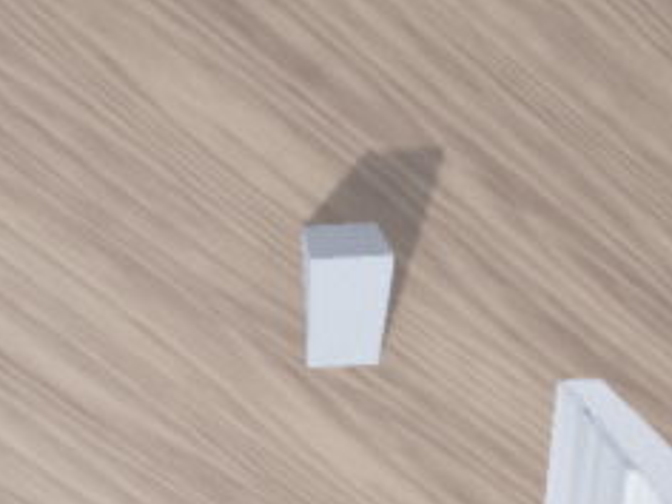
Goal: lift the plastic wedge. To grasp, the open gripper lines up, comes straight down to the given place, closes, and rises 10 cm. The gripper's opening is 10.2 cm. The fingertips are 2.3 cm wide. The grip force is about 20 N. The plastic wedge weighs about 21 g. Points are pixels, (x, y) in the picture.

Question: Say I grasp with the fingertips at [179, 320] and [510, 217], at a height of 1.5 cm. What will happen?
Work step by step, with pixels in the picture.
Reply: Way in: clear.
The fingers overlap it by 2.5 cm from their tips.
Width at the pads: 2.7 cm
Once gripped, the pads press on it head-on.
Weight: about 21 g
Center of mass: [343, 287], 0.8 cm horizontally from the middle of where it's gripped
The pads can hold that.
Answer: It's held firmly, and lifts cleanly.
